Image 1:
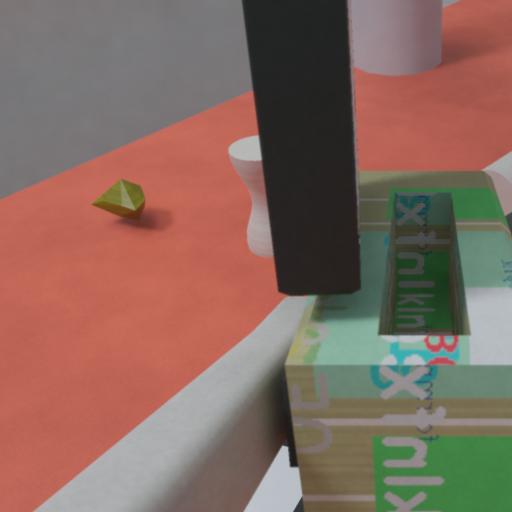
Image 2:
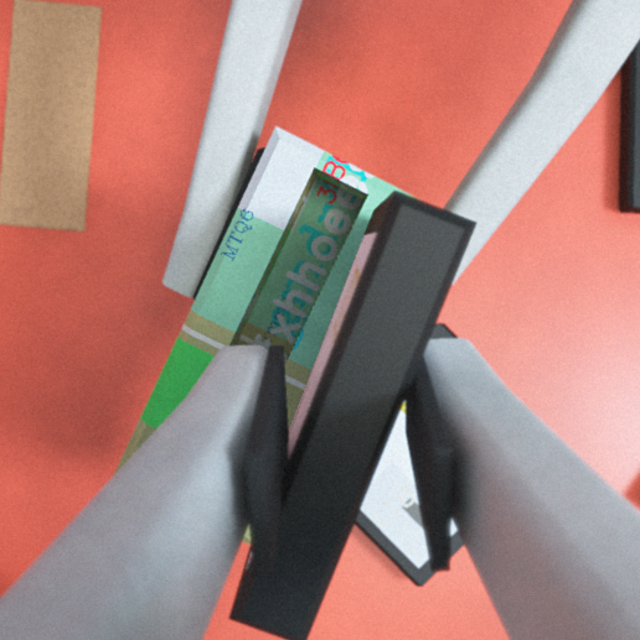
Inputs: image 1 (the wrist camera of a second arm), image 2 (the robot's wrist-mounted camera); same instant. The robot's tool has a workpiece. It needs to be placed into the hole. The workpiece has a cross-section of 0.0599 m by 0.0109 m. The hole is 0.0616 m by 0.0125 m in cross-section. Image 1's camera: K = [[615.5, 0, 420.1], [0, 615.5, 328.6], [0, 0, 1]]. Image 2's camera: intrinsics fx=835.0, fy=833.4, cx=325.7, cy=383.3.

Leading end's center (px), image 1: (328, 221)
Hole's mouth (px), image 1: (423, 246)
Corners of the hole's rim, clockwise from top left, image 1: (394, 192), (451, 192), (471, 335), (377, 335)
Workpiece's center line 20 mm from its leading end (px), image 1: (319, 101)
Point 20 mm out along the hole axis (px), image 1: (423, 130)
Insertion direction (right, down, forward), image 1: [0.00, 0.86, 0.50]
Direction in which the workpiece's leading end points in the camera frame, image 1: [0.00, 0.87, 0.50]
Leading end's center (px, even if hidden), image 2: (344, 356)
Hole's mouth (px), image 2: (276, 314)
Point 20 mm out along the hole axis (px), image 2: (269, 323)
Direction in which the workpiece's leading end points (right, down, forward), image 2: [0.02, -0.17, 0.99]
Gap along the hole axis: 4.2 mm
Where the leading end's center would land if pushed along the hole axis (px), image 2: (344, 353)
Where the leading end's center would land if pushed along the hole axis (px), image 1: (330, 244)
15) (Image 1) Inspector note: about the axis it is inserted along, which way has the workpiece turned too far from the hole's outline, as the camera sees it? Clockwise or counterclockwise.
counterclockwise
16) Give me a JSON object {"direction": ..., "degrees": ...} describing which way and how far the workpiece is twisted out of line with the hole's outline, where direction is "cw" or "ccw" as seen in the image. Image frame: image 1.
{"direction": "ccw", "degrees": 5}
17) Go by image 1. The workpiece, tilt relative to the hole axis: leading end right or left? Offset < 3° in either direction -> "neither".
neither
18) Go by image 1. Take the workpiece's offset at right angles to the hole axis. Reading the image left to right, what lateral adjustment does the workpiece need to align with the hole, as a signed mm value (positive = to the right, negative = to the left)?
+16.5 mm
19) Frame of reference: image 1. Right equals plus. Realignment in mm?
16.5 mm
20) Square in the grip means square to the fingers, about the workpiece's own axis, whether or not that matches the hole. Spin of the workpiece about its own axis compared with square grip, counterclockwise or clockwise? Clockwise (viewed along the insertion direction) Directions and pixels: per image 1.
Clockwise
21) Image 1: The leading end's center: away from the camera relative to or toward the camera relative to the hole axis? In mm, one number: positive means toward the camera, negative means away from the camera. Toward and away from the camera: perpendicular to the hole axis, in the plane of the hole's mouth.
-2.4
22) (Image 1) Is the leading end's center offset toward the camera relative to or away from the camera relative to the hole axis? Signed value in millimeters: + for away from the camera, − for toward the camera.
2.4
